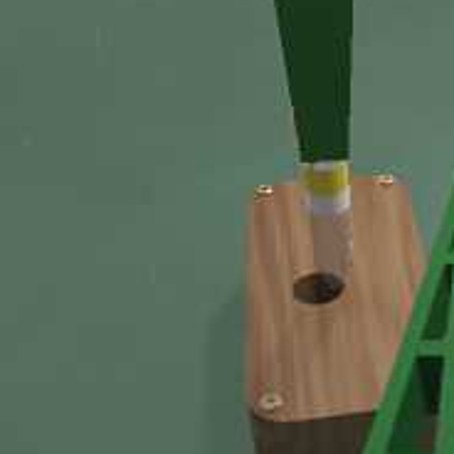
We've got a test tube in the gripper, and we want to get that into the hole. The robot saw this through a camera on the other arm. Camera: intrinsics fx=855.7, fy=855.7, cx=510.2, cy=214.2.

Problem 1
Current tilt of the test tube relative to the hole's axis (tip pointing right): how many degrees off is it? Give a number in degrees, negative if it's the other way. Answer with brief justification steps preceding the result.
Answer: Tip at [335, 284]
30 mm back along its center line: [326, 190]
If it were straight, that would be at [328, 186]
The difference has a component of 1.8 px left
At about 4.29 px/mm, that's 1.8 / 4.29 = 0.4 mm
Its upper end leans asin(0.4 / 30) = 1° that way, so its tip points right
=> +1

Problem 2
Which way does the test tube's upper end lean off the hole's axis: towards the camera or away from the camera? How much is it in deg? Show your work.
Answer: If it were straight, the test tube would be seen about 51° from end-on
It's seen about 49° from end-on
Its upper end leans 51 - 49 = 2° towards the camera, so its tip points away from the camera
=> 2° towards
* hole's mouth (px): [318, 288]
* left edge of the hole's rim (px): [291, 290]
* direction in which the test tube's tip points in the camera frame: [-0.05, 0.80, 0.60]

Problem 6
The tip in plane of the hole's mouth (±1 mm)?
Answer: yes
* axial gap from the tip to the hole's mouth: 0.2 mm
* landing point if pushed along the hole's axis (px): [335, 285]
